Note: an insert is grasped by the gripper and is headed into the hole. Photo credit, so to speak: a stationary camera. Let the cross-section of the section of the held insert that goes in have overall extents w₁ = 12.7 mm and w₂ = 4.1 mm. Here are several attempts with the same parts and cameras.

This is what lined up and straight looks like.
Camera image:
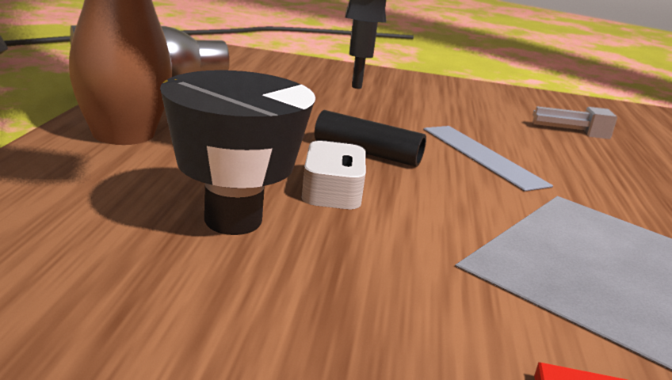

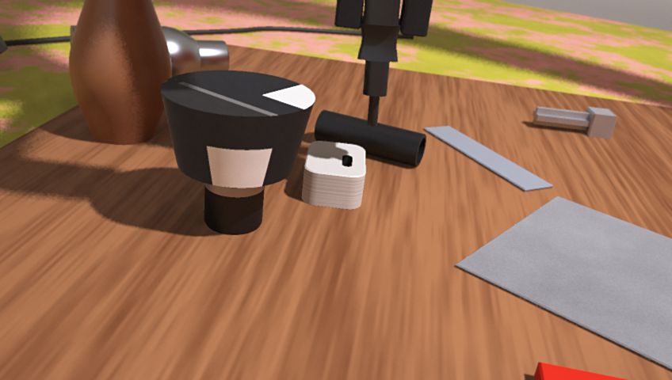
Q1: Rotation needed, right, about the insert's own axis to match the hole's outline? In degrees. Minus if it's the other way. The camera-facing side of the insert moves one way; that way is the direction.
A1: 2
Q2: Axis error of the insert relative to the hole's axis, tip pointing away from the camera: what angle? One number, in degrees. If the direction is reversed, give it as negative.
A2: -1
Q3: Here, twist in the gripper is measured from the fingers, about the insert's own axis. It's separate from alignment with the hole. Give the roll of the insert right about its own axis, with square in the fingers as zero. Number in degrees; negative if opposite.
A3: -2
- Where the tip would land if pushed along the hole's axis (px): [366, 163]

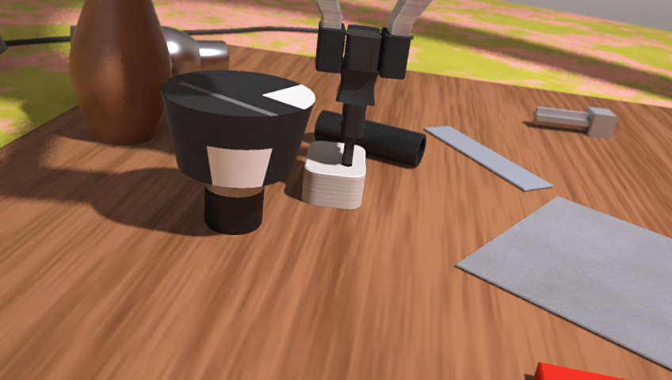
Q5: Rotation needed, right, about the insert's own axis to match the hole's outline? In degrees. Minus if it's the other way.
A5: 0
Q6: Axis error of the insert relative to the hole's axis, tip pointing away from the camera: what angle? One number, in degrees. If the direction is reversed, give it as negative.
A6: 0
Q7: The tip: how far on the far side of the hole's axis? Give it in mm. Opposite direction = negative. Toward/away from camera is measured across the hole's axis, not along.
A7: 0
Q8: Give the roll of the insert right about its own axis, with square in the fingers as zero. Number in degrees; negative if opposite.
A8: -5
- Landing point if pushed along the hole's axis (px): [347, 160]

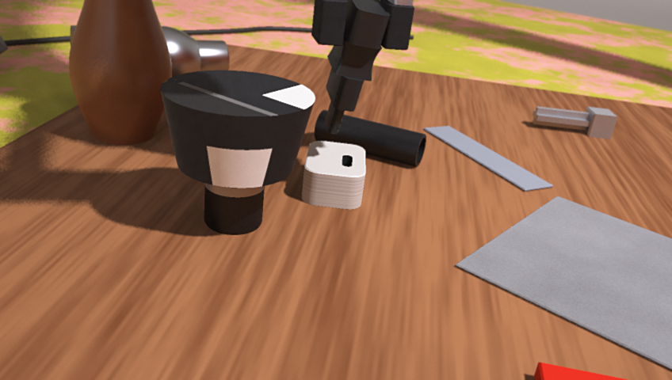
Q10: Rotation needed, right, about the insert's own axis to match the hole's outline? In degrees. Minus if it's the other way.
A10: -14
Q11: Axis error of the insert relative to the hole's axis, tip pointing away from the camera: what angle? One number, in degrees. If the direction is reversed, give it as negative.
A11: 6
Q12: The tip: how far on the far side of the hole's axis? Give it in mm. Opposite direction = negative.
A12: 4
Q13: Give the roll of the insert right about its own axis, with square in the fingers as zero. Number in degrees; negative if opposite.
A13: -1
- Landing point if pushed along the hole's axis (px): [328, 155]

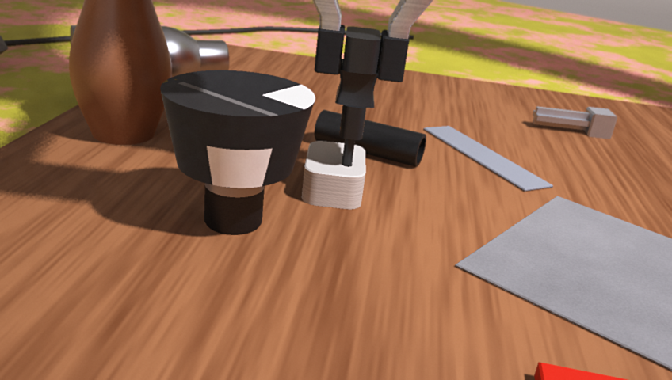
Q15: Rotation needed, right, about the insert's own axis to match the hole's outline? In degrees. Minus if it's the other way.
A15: 0
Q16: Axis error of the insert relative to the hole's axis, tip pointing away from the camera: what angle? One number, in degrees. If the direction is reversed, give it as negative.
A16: 0
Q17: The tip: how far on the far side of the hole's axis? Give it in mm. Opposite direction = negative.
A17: 0
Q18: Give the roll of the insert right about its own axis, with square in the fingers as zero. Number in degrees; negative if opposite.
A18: 0
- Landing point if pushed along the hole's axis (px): [347, 160]

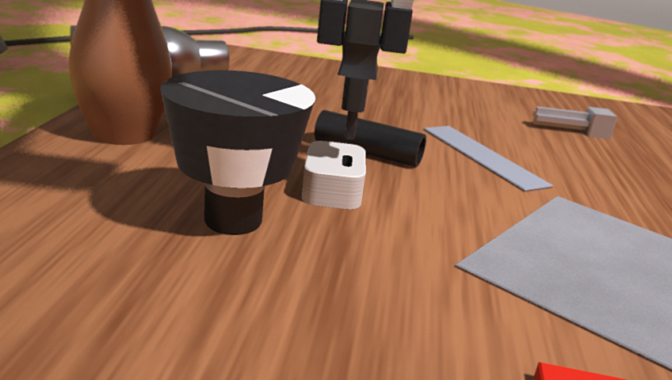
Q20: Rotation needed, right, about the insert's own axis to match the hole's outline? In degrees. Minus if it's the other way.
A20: 3
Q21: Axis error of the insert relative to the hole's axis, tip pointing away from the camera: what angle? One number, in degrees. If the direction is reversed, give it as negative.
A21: 0
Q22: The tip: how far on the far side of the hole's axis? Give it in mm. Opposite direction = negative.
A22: 4
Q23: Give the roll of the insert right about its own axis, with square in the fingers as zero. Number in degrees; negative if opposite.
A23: -3
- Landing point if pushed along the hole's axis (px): [347, 157]

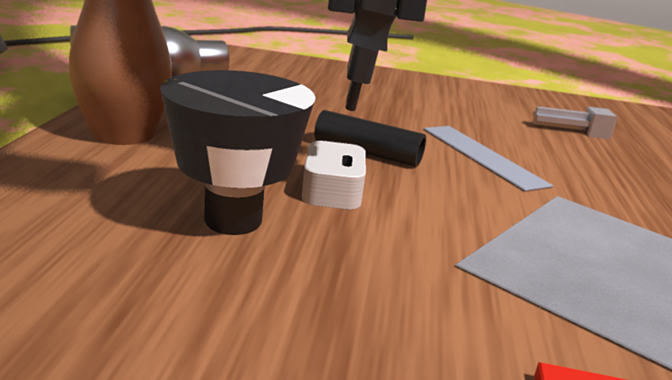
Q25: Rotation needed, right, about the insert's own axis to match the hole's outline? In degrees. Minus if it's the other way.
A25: -1
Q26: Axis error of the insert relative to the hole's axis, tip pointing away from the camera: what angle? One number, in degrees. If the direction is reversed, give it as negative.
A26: 2
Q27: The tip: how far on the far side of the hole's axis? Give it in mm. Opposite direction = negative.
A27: -1
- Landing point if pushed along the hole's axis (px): [343, 161]

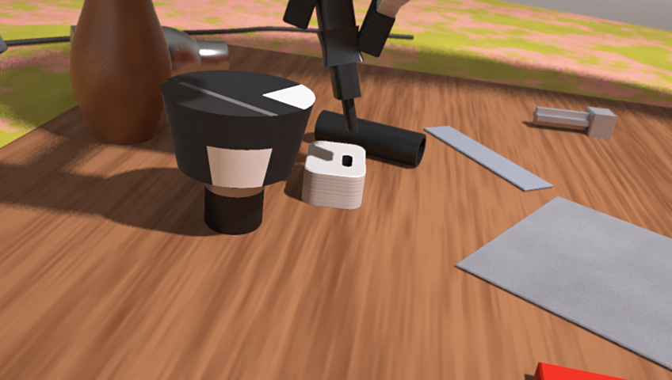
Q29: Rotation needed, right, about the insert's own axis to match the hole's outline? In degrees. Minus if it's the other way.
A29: -9
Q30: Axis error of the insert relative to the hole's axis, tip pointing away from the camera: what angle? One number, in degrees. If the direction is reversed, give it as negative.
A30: -11
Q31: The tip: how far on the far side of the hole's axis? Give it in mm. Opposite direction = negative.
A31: -2
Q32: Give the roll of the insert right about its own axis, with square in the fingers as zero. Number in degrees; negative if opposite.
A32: 3
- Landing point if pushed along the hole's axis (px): [347, 162]
